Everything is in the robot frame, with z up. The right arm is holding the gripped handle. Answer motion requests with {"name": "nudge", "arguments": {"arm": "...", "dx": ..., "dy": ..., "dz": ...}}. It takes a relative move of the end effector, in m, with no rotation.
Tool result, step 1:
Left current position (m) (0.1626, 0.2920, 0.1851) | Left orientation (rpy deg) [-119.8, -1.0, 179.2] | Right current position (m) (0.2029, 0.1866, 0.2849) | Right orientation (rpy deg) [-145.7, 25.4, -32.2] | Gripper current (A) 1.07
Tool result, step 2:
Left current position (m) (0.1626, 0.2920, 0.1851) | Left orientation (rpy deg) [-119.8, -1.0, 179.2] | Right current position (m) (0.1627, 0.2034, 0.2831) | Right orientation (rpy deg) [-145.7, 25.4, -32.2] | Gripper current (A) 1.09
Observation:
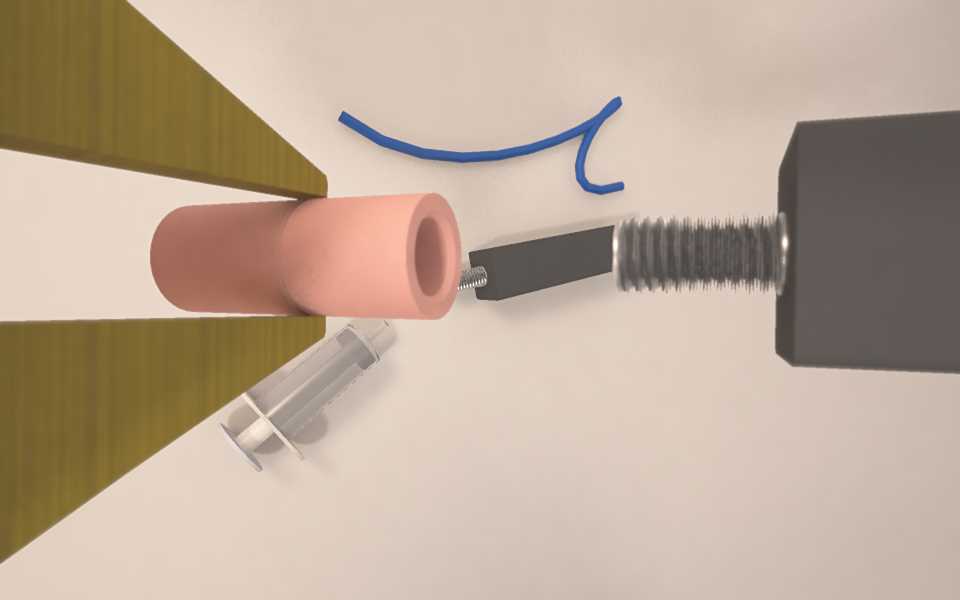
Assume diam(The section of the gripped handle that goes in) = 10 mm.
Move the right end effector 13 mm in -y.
{"name": "nudge", "arguments": {"arm": "right", "dx": 0.0000, "dy": -0.0130, "dz": 0.0000}}
